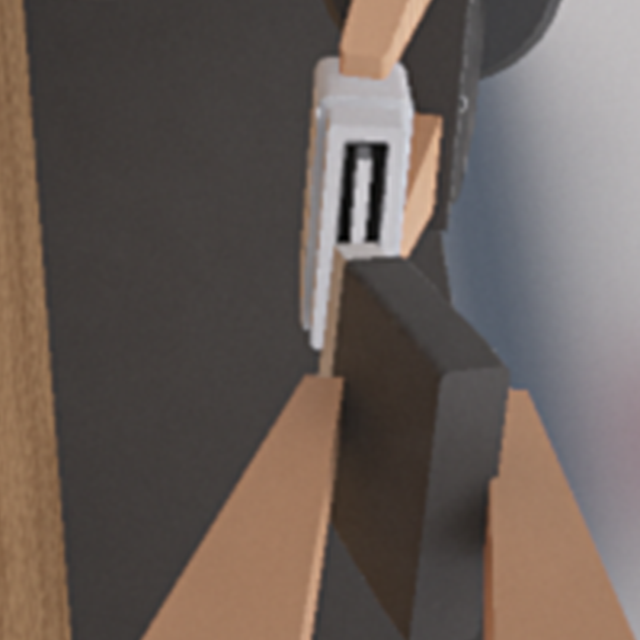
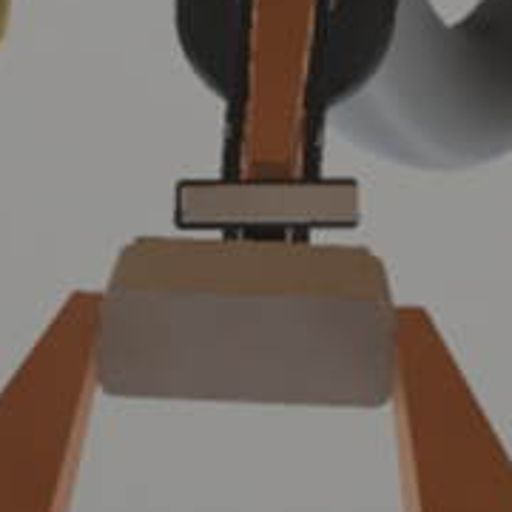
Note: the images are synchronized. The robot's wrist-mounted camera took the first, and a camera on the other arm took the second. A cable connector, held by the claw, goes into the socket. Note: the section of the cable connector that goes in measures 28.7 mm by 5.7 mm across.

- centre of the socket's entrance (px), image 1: [358, 239]
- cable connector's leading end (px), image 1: [341, 354]
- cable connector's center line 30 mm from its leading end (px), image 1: [440, 482]
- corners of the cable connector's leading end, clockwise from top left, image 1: [332, 244], [376, 241], [351, 461], [307, 467]
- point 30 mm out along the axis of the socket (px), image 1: [368, 352]
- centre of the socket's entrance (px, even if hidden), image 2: [250, 278]
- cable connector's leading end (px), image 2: [271, 203]
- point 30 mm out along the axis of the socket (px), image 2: [254, 212]
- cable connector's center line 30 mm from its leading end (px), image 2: [258, 205]
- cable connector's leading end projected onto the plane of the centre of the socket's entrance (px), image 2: [270, 259]
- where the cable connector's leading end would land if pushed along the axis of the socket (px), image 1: [336, 256]

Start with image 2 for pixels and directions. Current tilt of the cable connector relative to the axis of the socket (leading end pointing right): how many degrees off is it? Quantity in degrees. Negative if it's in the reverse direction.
4

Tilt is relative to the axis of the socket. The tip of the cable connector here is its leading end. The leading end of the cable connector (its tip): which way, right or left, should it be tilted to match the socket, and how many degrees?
Left, 4°

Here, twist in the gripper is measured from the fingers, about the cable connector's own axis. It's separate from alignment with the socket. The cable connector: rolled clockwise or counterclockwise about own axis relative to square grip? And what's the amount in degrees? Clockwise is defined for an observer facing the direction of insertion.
clockwise, 3°

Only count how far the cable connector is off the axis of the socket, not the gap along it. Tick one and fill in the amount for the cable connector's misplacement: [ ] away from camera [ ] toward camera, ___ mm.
Toward camera, 2.8 mm

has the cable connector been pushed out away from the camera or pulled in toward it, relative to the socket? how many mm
pulled in toward the camera, 2.8 mm

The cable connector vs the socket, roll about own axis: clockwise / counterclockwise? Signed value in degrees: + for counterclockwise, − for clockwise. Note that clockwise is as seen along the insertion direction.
-3

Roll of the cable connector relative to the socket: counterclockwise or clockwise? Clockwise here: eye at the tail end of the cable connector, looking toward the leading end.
clockwise

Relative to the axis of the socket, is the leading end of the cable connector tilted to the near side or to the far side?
near side
